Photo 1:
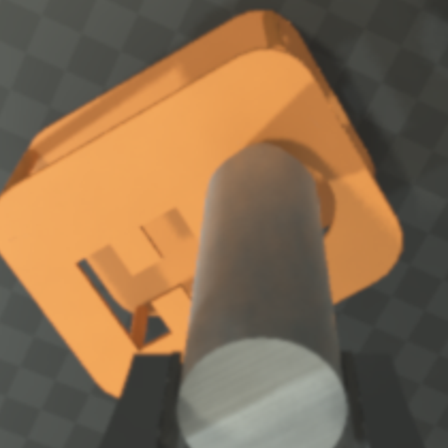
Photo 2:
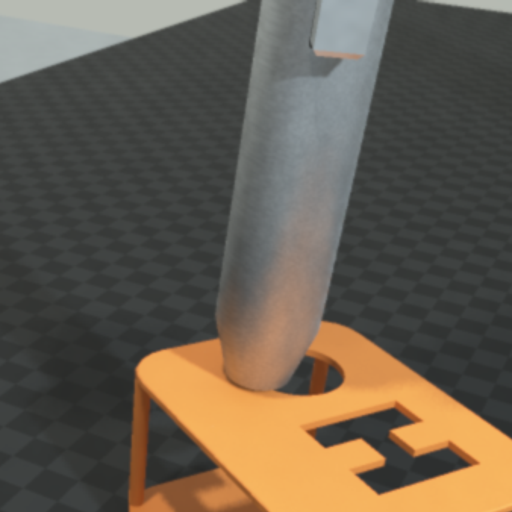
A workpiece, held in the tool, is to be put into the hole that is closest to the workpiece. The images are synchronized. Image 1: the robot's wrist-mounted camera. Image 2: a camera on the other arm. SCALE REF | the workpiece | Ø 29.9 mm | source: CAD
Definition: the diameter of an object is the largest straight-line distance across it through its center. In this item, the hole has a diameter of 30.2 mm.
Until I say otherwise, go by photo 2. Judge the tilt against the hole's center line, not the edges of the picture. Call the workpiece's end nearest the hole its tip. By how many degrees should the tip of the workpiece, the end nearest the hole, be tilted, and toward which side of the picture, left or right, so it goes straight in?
2° to the right
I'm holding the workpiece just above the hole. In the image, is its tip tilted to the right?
No
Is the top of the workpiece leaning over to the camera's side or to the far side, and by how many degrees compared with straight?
To the camera's side, 2 degrees.
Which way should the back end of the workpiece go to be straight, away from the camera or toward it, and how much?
Away from the camera, 2 degrees.
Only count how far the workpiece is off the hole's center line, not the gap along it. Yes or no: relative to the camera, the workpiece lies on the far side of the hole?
No
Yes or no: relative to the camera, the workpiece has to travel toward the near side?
No
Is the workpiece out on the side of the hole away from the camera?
No
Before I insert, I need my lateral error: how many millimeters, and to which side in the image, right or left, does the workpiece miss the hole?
10.9 mm, left
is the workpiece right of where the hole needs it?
no
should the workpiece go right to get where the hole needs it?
yes
